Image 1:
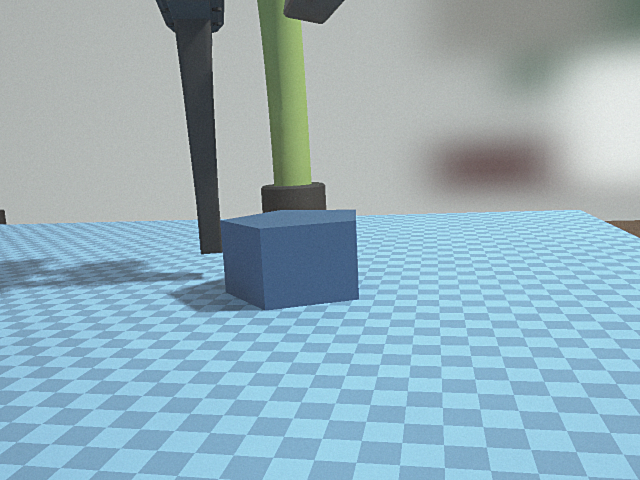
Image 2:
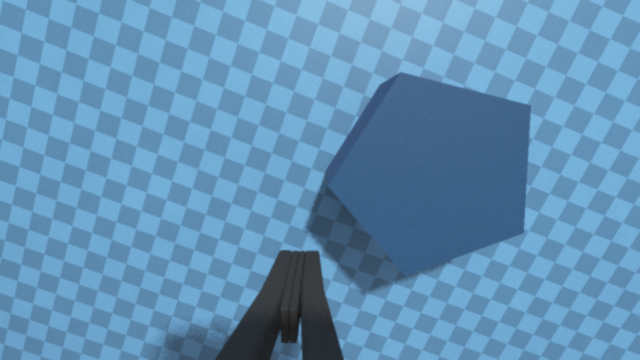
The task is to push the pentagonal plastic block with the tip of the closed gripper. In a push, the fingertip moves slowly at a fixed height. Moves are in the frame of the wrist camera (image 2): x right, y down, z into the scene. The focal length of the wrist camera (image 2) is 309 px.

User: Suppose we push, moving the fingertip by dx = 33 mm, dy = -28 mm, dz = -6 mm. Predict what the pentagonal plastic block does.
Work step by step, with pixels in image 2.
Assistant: The push goes from [299, 263] to [377, 199].
In image 2, it goes mostly right.
The center of mass is at [420, 169].
The push's line passes through the center of mass.
Pushing right, through the center of mass, slides it with almost no turn.
Answer: It slides along with almost no turn.

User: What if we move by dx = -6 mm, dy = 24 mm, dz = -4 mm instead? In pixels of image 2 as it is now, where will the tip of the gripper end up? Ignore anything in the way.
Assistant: [284, 322]
